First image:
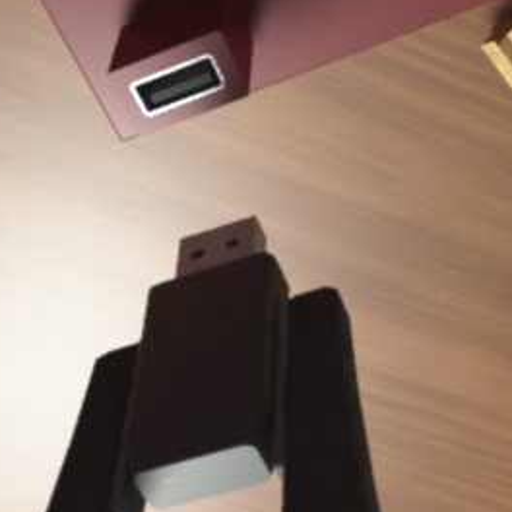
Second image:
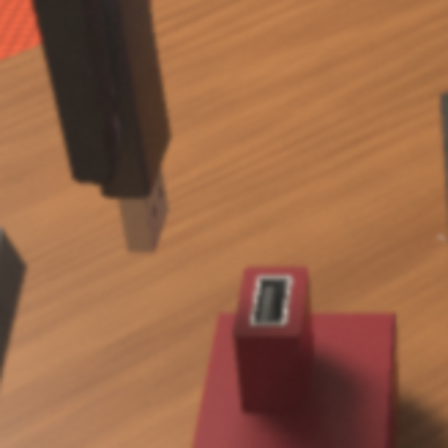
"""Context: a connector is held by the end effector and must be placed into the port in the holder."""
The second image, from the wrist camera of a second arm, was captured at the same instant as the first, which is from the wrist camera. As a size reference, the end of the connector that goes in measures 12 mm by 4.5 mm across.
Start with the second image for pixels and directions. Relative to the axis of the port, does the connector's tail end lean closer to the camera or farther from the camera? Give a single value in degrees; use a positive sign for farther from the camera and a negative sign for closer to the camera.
1
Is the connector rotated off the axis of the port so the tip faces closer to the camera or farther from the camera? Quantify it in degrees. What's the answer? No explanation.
closer, 1°
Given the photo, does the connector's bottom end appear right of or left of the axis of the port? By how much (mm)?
left, 18.1 mm
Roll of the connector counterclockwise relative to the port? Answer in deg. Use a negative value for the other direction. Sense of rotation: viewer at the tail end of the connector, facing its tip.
-2
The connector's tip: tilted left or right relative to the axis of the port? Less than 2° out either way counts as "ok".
ok
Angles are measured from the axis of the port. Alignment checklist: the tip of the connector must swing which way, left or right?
left
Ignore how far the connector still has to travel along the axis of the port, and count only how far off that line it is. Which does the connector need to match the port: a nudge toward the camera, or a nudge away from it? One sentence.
It needs a nudge toward the camera.
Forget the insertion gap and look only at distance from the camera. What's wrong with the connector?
Too far from the camera.
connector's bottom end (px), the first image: [223, 238]
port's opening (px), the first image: [178, 85]
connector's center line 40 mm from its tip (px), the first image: [206, 428]
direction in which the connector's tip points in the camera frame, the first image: [-0.01, -0.66, 0.75]
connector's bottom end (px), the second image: [148, 231]
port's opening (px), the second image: [271, 300]
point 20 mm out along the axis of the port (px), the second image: [261, 198]
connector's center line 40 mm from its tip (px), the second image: [108, 4]
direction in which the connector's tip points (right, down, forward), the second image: [0.08, 0.82, 0.57]
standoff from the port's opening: 13.4 mm
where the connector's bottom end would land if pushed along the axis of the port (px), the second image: [158, 298]
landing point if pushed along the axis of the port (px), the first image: [228, 190]
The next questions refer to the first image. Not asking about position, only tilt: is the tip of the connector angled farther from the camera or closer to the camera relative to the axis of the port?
closer
